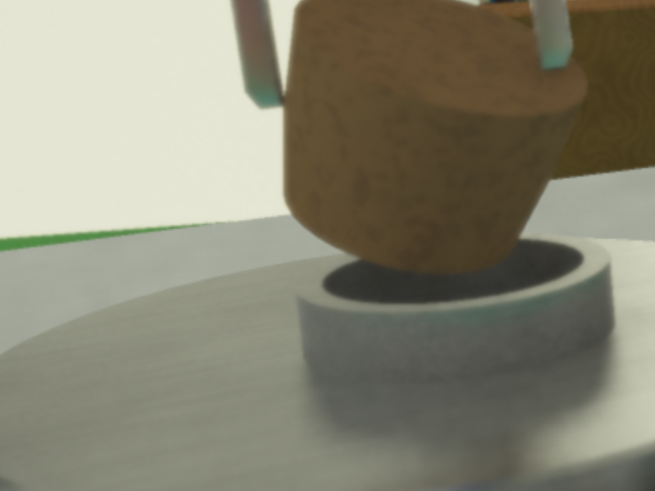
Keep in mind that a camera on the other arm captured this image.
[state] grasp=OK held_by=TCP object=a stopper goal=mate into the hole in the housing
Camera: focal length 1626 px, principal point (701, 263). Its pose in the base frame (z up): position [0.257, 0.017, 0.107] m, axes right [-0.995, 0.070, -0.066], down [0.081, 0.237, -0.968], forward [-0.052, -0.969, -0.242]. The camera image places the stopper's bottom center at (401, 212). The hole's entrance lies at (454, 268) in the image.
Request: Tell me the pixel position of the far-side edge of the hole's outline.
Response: (449, 241)

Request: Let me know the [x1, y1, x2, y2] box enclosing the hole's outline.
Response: [322, 238, 584, 304]

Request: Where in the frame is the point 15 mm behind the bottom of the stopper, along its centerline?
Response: (428, 105)

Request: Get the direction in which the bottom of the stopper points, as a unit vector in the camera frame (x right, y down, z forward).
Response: [-0.30, 0.85, 0.43]

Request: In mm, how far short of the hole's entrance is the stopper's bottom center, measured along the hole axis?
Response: 9 mm

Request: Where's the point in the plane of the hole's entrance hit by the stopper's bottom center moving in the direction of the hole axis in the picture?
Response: (409, 283)

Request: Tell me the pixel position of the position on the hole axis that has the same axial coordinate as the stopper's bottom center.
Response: (447, 199)

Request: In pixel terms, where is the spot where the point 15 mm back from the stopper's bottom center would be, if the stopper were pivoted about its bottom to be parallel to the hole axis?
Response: (388, 93)

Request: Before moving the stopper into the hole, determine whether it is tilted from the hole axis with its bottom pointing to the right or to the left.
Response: Left

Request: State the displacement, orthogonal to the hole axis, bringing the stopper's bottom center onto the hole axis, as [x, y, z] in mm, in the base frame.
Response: [-5.2, -5.7, 0.0]

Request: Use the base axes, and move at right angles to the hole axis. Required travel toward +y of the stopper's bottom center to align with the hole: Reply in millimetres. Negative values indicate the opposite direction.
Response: -6

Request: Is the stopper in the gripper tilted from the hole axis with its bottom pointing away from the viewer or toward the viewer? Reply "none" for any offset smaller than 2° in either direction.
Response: Away

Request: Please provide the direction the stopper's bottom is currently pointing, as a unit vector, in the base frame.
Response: [0.34, -0.24, -0.91]

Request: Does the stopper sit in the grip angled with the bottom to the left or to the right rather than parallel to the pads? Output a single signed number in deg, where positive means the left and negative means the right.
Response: 21.7

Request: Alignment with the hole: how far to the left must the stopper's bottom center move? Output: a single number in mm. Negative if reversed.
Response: -6

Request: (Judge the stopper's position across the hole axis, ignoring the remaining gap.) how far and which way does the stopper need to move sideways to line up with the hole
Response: 6 mm right

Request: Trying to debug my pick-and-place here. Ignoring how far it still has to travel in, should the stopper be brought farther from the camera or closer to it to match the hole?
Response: Farther

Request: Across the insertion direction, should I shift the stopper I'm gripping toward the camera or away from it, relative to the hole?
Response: I should shift it away from the camera.

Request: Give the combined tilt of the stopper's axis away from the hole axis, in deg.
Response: 24.7
